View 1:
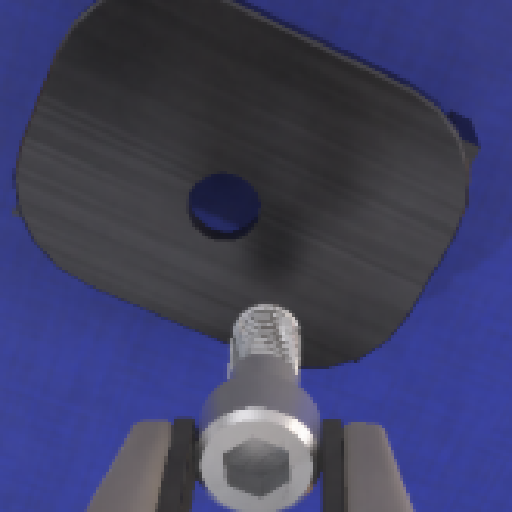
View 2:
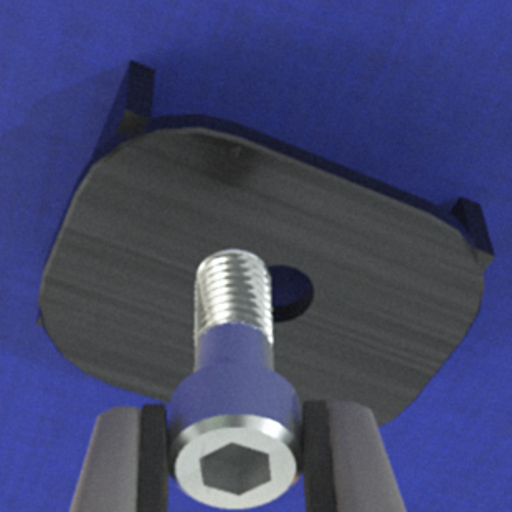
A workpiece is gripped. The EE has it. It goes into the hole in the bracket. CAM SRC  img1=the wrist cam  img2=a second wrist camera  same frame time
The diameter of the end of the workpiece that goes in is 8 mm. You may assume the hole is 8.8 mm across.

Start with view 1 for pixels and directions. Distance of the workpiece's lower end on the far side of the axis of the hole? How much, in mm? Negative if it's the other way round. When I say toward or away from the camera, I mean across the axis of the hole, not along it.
10.4
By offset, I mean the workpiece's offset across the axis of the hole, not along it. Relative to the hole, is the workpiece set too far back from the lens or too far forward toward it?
Too far back from the lens, 10.4 mm.
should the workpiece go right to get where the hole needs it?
no
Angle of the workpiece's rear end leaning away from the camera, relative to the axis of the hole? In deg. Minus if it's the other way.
0
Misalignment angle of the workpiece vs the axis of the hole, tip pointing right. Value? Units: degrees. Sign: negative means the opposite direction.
0
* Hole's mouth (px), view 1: x=223, y=207
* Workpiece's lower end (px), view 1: x=266, y=333
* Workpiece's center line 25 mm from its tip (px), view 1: x=258, y=451
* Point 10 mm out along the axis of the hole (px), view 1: x=217, y=240
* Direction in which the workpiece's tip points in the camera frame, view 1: [0.00, -0.46, 0.89]
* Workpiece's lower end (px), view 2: x=232, y=277
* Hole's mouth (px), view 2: x=278, y=294
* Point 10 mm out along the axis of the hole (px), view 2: x=281, y=349
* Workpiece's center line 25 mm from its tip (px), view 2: x=235, y=446
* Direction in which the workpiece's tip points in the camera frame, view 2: [0.00, -0.74, 0.67]
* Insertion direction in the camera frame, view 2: [-0.01, -0.74, 0.67]
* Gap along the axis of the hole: 11.0 mm
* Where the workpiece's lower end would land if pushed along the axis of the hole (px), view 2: x=231, y=217
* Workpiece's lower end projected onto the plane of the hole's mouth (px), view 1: x=270, y=292
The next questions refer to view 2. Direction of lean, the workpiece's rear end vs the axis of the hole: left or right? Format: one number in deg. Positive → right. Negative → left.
0
